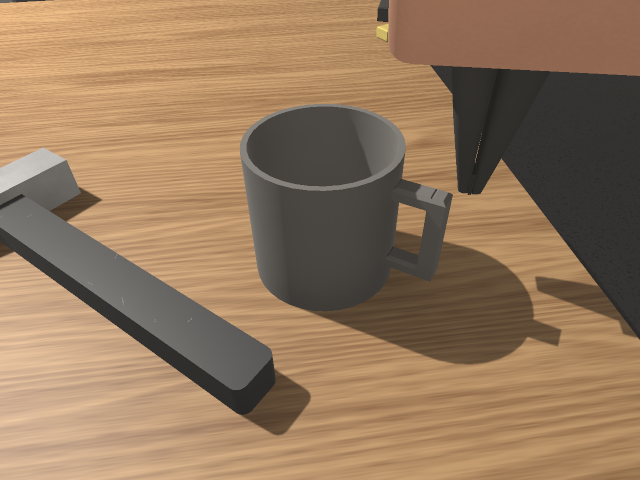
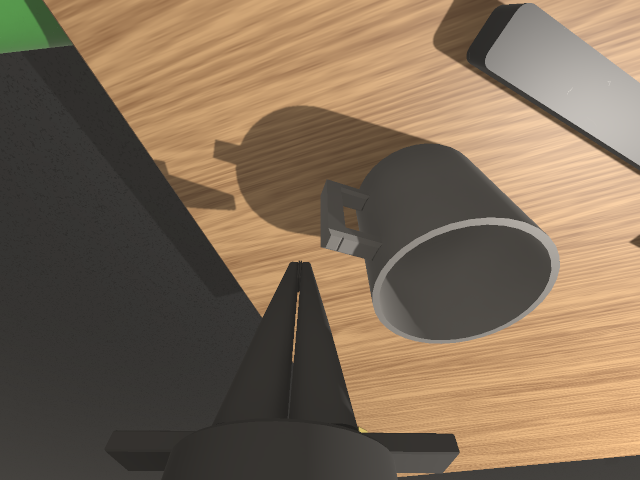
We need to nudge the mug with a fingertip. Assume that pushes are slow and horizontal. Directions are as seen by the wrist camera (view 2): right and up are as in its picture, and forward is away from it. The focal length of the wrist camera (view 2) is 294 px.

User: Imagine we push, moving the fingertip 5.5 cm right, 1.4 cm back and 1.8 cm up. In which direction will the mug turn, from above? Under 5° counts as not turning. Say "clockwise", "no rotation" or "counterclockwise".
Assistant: clockwise
